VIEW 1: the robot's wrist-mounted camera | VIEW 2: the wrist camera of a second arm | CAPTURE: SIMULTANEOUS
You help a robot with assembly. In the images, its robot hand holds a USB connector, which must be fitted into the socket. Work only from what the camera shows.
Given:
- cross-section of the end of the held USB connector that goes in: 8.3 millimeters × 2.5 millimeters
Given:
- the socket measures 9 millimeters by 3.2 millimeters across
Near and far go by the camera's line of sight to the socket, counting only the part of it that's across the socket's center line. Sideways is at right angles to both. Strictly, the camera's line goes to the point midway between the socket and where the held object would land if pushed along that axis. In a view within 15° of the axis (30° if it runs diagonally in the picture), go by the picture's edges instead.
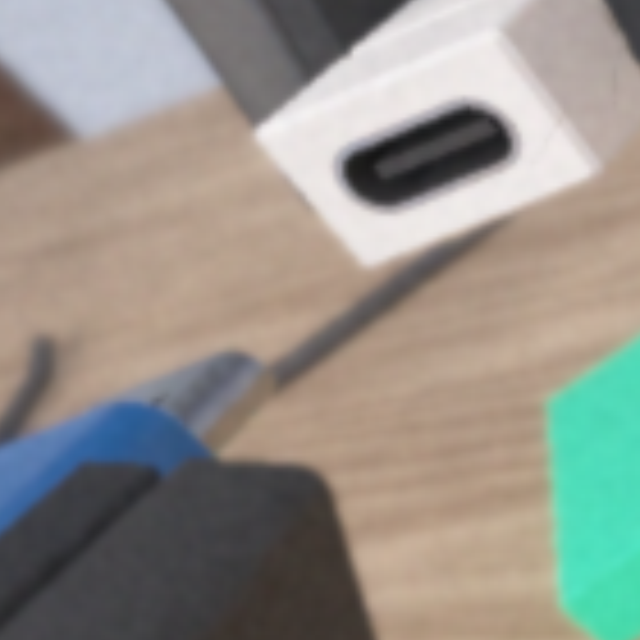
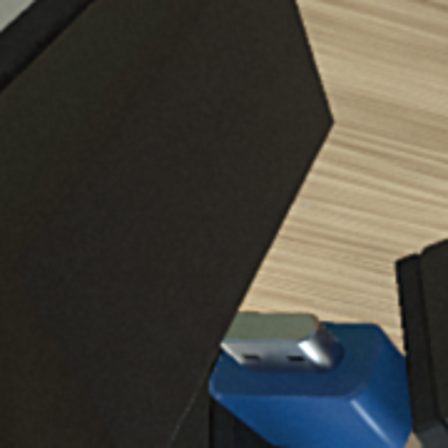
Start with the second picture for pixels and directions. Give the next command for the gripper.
It's lined up and straight, so guide it straight in.
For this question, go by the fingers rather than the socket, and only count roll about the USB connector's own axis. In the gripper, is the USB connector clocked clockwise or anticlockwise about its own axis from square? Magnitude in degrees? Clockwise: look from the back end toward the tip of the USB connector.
25.4 degrees anticlockwise
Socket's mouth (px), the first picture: (427, 156)
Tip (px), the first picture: (185, 397)
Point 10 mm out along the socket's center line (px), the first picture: (320, 263)
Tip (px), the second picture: (265, 326)
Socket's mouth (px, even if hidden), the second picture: (152, 212)
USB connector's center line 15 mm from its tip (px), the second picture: (327, 389)
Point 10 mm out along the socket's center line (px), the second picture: (213, 274)
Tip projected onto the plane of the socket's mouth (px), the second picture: (152, 212)
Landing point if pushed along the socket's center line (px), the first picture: (427, 156)
